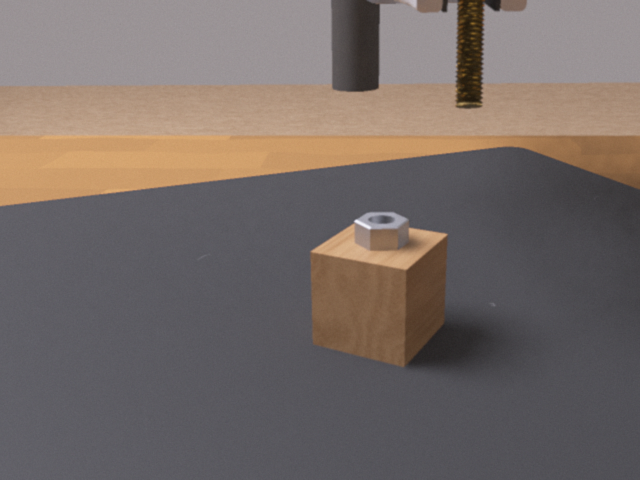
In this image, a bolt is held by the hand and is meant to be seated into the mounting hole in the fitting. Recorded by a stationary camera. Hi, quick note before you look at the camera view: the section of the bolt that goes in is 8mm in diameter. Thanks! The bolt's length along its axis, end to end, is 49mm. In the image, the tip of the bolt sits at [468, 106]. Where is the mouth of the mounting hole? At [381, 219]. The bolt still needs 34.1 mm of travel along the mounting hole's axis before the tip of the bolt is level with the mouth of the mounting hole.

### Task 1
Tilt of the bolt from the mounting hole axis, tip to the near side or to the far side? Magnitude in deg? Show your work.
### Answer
If it were straight, the bolt would be seen about 79° from end-on
It's seen about 99° from end-on
Its upper end leans 99 - 79 = 20° to the far side, so its tip points to the near side
So: 20° to the near side
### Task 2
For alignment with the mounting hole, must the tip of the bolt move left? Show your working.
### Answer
Tip at [468, 106], mounting hole at [381, 219]
Gap along the axis ≈ 34.1 mm
Pushed straight in, it lands at [463, 220]
Its miss has a component of 81.6 px right
Scale that way ≈ 3.36 px/mm
Offset = 81.6 / 3.36 = 24.3 mm
So: Yes
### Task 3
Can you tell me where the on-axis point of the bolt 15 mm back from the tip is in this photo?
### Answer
[469, 53]
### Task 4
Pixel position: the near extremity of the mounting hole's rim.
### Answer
[381, 224]
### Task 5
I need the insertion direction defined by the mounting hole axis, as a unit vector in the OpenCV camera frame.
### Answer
[0.02, 0.94, 0.35]
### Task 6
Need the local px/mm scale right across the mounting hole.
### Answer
3.3
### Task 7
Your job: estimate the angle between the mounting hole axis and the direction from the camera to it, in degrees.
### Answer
71
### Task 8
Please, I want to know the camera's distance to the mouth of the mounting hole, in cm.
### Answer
23.3 cm
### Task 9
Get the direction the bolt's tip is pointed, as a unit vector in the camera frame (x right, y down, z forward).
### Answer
[-0.02, 1.00, 0.02]
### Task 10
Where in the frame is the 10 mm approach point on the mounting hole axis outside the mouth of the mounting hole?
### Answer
[382, 187]
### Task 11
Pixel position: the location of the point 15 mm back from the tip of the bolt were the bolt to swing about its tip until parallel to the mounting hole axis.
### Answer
[471, 52]
